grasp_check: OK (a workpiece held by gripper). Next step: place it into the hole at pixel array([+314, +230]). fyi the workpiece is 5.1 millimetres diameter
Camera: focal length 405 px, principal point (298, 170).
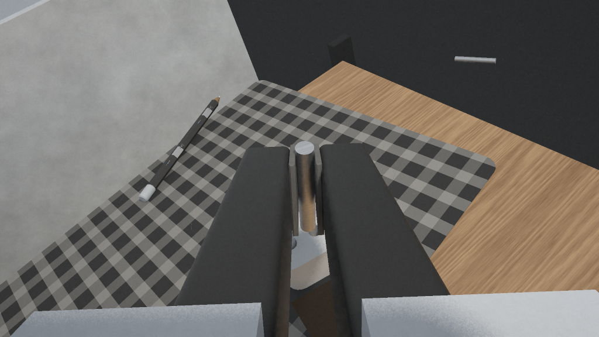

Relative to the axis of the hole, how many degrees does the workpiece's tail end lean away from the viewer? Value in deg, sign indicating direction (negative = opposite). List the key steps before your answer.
Tip at (307, 225)
30 mm back along its center line: (305, 161)
If it were straight, that would be at (281, 162)
The difference has a component of 6.9 px toward the viewer
At about 2.47 px/mm, that's 6.9 / 2.47 = 2.8 mm
Its tail end leans asin(2.8 / 30) = 5° that way, so its tip points away from the viewer
Final answer: -5
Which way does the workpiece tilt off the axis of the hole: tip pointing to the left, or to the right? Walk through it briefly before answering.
Tip at (307, 225)
30 mm back along its center line: (305, 161)
If it were straight, that would be at (281, 162)
The difference has a component of 21.8 px to the right
At about 3.66 px/mm, that's 21.8 / 3.66 = 6.0 mm
Its tail end leans asin(6.0 / 30) = 12° that way, so its tip points to the left
Final answer: Left
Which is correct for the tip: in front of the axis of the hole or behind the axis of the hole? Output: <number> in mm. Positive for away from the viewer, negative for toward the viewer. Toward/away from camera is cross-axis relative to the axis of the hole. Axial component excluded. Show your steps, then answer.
Tip at (307, 225), hole at (314, 230)
Gap along the axis ≈ 27.7 mm
Pushed straight in, it lands at (326, 268)
Its miss has a component of 39.7 px toward the viewer
Scale that way ≈ 2.14 px/mm
Offset = 39.7 / 2.14 = 18.6 mm
Final answer: -18.6
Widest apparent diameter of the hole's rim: 13 px
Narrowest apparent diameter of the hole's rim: 11 px
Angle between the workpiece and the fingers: 61 degrees
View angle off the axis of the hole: 38 degrees
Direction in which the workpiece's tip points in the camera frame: [0.04, 0.67, 0.74]
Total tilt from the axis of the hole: 13 degrees
